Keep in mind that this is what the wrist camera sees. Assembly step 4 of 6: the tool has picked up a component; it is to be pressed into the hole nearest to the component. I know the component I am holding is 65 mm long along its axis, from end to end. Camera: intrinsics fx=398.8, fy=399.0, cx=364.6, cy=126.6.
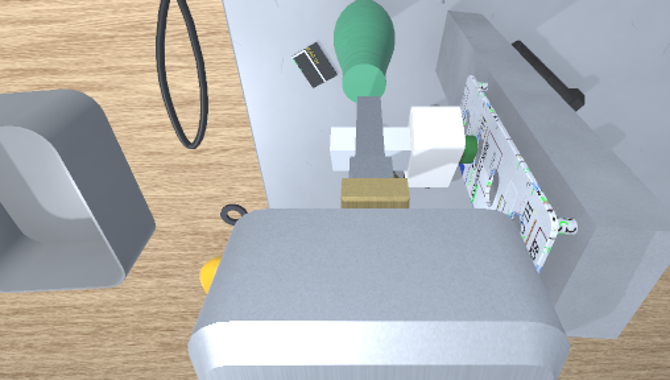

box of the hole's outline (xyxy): [471, 135, 482, 170]
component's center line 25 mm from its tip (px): [418, 149]
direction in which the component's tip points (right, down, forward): [1.00, 0.00, 0.00]
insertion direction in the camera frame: [1.00, 0.08, 0.05]
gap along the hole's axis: 1.2 mm
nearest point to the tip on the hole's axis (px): [474, 152]
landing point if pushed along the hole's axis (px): [475, 149]

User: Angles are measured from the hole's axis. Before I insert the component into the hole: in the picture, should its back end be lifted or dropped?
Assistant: Lifted

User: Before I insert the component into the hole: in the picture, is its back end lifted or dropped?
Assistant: Dropped

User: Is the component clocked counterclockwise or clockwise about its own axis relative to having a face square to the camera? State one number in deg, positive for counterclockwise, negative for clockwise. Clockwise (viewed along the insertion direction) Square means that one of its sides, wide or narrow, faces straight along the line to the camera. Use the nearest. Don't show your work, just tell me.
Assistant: 29

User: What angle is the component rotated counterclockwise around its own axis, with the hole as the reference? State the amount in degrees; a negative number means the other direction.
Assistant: -27

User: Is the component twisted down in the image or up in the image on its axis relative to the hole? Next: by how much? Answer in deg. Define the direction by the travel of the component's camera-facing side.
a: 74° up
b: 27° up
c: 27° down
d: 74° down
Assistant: c

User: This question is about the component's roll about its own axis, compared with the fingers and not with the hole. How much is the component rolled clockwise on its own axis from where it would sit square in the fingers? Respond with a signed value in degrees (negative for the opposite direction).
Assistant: 27

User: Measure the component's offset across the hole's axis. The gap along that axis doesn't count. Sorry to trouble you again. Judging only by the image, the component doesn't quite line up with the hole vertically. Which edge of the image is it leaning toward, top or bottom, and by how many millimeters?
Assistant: Top, 1.4 mm

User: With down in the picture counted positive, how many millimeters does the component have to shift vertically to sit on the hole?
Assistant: 1.4 mm

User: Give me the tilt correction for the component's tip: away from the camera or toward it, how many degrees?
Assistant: Away from the camera, 3°

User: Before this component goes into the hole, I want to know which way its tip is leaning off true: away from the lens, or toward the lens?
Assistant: Toward the lens

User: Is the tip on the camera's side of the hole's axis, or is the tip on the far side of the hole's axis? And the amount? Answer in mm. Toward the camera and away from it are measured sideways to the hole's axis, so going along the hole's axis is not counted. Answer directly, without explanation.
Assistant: 2.1 mm to the far side
